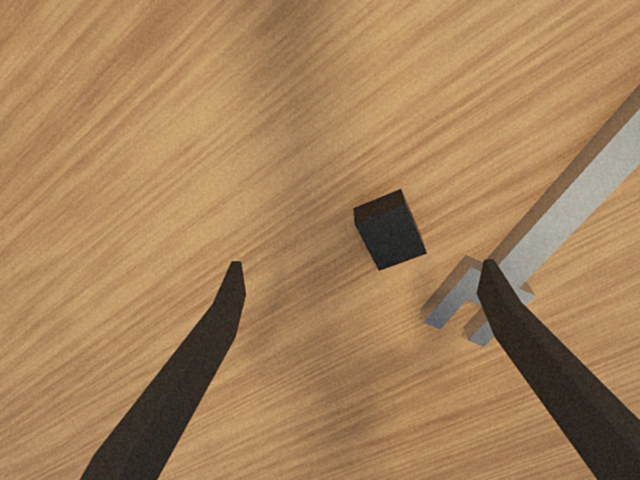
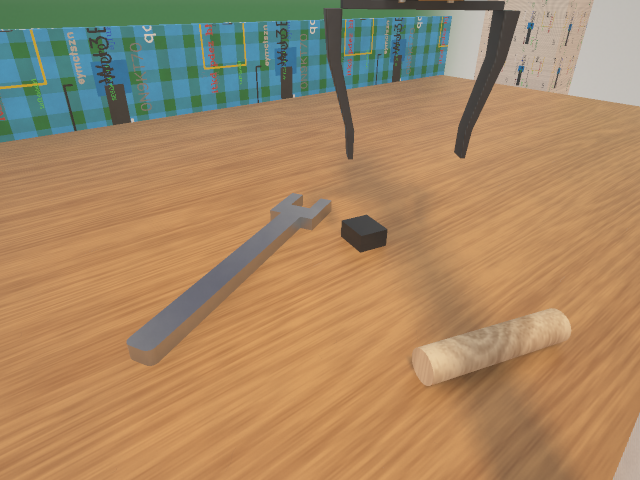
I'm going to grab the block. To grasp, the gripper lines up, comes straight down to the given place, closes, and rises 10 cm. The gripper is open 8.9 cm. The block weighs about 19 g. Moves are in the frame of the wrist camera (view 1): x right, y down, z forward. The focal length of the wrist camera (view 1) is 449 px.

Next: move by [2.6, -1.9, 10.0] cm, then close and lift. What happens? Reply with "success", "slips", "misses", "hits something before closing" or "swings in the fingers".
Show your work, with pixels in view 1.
Open fingertips: [315, 233] and [463, 231]
Their height above the table: 0.9 cm
Way in: clear.
The fingers overlap it by 1.0 cm from their tips.
Width at the pads: 4.0 cm
Once gripped, the pads press on it head-on.
Weight: about 19 g
Center of mass: [389, 230], 0.2 cm horizontally from the middle of where it's gripped
The pads can hold that.
Answer: success

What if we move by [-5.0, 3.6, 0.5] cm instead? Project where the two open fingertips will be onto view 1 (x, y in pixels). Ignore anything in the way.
[120, 368] and [346, 368]

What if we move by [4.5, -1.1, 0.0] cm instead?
[362, 250] and [599, 248]

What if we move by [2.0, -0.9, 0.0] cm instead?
[296, 255] and [533, 254]
